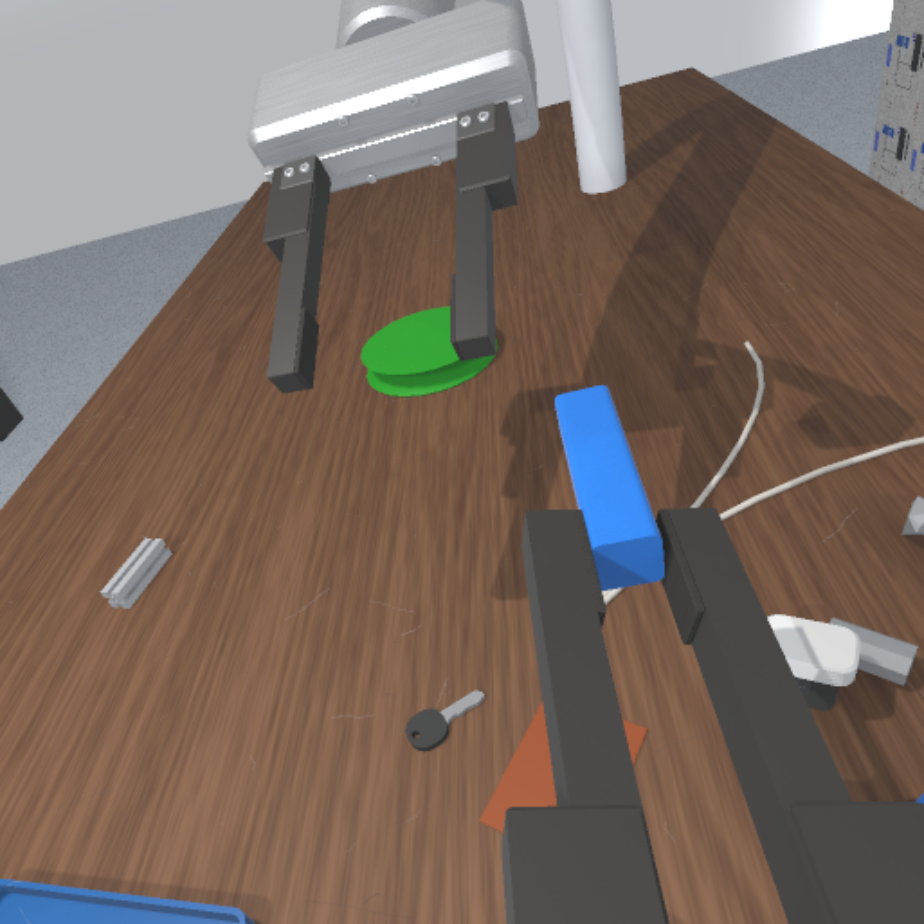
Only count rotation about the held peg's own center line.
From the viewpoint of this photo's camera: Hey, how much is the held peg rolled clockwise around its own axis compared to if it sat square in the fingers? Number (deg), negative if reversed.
-15

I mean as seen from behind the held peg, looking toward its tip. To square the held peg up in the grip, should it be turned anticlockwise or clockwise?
Clockwise
